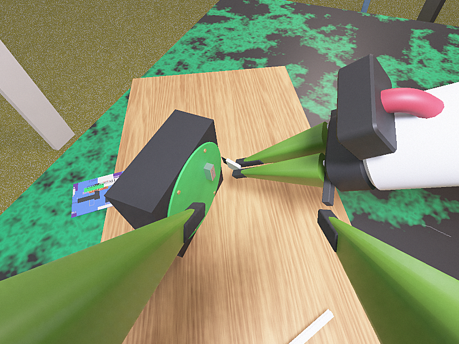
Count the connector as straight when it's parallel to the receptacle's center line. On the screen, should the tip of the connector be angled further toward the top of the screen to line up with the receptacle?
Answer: No

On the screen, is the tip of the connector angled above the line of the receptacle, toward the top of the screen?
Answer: Yes

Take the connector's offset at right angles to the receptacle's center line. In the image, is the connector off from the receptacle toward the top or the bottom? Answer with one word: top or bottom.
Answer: top

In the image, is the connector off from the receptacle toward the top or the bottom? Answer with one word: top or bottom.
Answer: top

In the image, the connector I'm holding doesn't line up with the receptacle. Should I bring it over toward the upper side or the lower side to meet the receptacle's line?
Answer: lower
